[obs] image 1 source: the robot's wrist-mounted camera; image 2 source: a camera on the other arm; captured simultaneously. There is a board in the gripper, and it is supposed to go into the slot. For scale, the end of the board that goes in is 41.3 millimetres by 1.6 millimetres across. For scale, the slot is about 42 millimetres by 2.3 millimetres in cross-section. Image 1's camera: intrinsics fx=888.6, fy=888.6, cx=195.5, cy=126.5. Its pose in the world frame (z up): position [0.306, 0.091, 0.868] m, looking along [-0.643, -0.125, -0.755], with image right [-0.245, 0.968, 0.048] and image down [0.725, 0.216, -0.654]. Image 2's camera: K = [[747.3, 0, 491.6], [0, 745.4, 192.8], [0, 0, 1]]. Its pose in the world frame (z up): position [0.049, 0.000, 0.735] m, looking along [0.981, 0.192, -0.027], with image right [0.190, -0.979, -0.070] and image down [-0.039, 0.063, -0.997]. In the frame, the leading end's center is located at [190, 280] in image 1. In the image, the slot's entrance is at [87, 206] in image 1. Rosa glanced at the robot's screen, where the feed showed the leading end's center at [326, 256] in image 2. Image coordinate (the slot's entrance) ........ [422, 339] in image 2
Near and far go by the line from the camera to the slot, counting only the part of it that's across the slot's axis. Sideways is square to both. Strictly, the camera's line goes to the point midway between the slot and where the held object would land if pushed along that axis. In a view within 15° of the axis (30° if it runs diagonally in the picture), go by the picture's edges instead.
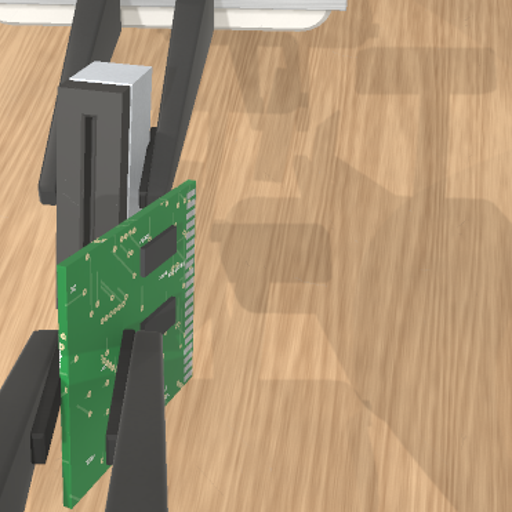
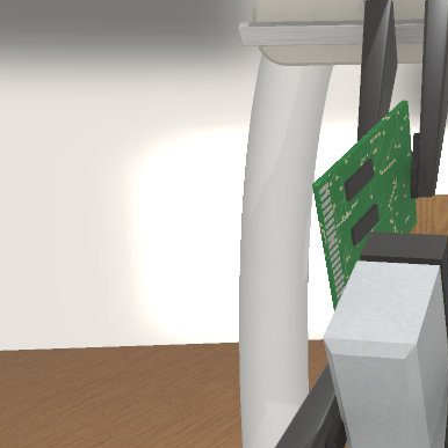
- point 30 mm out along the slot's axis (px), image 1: [40, 260]
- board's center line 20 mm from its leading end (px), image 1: [140, 324]
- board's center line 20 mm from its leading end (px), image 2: [368, 210]
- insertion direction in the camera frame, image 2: [-0.13, 0.56, -0.82]
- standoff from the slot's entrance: 27 mm
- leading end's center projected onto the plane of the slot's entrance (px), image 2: [286, 335]
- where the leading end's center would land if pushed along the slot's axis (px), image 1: [214, 227]
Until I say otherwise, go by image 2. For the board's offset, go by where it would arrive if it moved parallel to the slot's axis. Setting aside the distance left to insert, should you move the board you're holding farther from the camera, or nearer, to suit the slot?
Nearer
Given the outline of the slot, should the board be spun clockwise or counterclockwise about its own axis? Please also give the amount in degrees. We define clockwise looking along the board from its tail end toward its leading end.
2° clockwise
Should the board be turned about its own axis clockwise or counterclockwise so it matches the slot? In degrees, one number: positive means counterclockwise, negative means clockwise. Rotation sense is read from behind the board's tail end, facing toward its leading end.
-2
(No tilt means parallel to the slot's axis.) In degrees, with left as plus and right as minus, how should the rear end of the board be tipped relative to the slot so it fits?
+13°
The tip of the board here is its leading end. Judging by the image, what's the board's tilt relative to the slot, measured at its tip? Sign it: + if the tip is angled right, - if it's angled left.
-13°
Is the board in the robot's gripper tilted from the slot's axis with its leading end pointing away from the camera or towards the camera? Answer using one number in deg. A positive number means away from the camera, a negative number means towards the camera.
6
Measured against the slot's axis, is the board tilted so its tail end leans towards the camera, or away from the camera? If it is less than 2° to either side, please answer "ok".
towards
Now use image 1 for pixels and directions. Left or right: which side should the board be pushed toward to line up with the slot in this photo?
left
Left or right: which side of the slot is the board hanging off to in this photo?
right
